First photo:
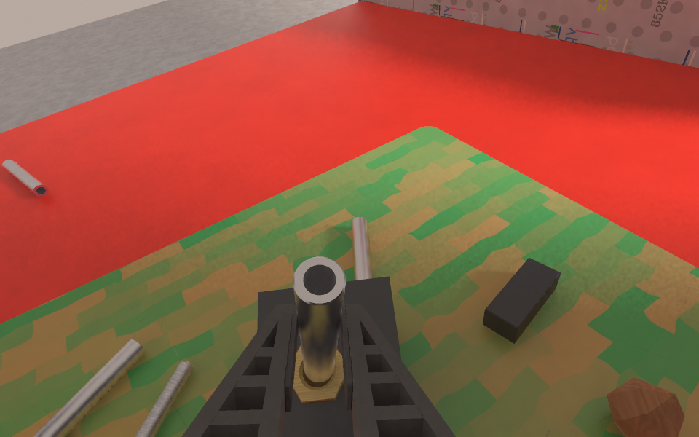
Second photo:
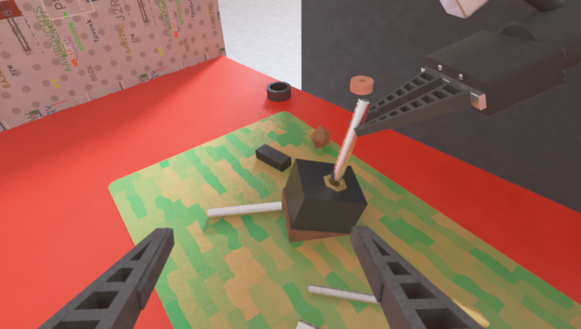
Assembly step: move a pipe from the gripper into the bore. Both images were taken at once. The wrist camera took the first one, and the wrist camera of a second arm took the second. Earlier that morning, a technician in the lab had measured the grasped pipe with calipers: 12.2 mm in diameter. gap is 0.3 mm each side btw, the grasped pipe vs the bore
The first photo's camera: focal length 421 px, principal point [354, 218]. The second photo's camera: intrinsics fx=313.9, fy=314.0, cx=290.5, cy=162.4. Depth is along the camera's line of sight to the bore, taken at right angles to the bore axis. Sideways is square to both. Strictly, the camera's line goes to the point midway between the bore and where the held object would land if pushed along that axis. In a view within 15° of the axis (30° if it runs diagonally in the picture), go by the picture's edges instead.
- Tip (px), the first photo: [319, 366]
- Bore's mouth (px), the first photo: [317, 370]
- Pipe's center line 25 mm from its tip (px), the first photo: [319, 350]
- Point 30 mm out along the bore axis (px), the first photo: [303, 352]
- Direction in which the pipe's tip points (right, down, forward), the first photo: [-0.07, 0.53, 0.85]
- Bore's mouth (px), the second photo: [335, 181]
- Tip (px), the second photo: [336, 177]
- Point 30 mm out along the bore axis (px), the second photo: [345, 160]
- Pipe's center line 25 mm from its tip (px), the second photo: [343, 157]
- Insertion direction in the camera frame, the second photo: [-0.27, 0.76, 0.59]
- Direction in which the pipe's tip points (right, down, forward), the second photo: [-0.25, 0.85, 0.46]
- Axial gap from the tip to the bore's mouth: 4.4 mm
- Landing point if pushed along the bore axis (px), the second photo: [334, 180]
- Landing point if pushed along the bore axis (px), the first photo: [320, 368]

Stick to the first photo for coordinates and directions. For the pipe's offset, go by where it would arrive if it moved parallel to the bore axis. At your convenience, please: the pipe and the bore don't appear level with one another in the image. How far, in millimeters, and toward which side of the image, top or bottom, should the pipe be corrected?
Toward the bottom, 0.6 mm

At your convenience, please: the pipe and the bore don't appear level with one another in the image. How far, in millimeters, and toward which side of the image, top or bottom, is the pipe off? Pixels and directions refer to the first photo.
Toward the top, 0.6 mm

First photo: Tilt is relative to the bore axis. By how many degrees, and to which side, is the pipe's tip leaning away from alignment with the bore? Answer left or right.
9 degrees, left

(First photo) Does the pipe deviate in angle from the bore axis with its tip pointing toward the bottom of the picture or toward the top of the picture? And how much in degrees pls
Down, 1 deg

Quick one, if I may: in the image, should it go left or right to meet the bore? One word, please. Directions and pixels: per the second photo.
right

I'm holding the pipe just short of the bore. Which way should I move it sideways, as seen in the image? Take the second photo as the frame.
Right.
